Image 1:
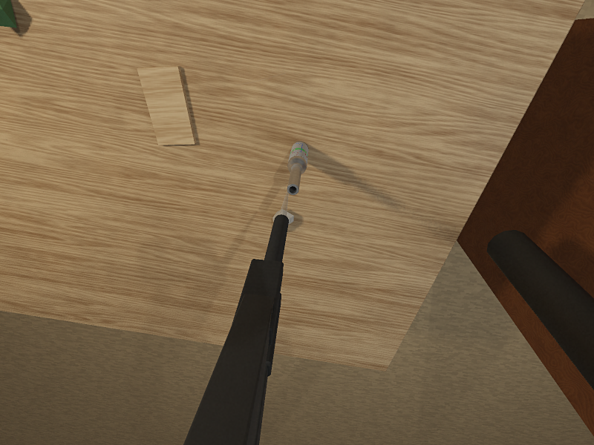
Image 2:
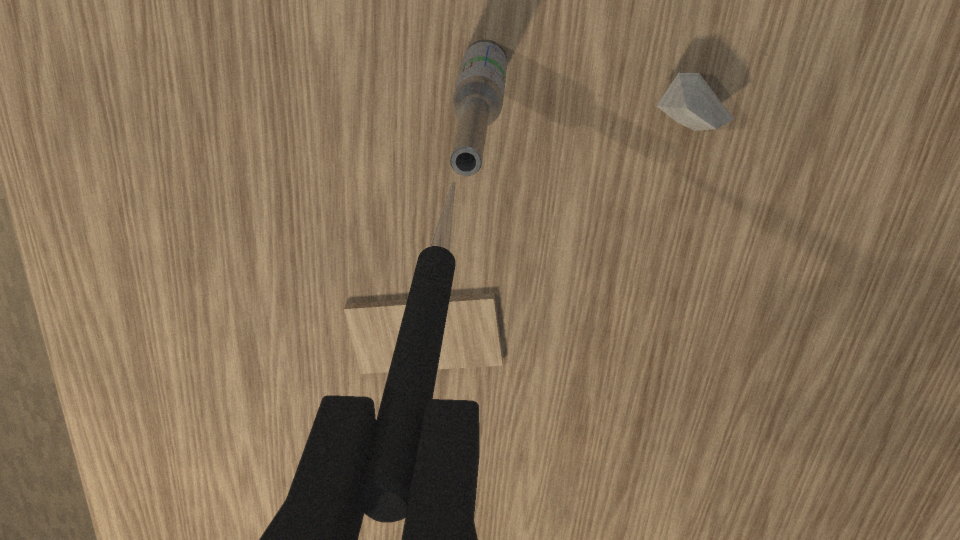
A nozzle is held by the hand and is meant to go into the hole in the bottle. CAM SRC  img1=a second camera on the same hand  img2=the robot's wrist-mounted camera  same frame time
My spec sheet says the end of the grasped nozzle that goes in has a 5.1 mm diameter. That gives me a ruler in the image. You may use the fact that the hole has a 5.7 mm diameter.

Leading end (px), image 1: [288, 190]
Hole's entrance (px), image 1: [292, 189]
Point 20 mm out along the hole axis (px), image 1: [290, 202]
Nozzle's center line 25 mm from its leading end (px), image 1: [284, 207]
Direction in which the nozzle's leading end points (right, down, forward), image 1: [0.06, -0.51, 0.86]
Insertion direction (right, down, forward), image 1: [0.06, -0.51, 0.86]
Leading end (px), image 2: [453, 183]
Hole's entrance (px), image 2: [465, 162]
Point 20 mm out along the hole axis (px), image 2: [459, 193]
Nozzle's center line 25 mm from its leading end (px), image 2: [444, 227]
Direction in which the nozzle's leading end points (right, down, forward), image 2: [0.06, -0.52, 0.85]
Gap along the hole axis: 7.5 mm
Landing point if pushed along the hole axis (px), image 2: [455, 172]
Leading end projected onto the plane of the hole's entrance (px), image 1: [288, 185]

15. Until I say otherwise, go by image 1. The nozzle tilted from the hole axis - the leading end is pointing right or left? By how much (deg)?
0°

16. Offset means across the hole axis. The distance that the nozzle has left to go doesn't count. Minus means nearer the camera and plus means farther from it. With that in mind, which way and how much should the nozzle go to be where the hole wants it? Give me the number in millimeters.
+2.5 mm

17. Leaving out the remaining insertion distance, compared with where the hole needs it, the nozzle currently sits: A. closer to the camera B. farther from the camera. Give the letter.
A

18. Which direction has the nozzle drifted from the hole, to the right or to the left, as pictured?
It has drifted to the left.

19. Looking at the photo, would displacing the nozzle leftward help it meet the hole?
No
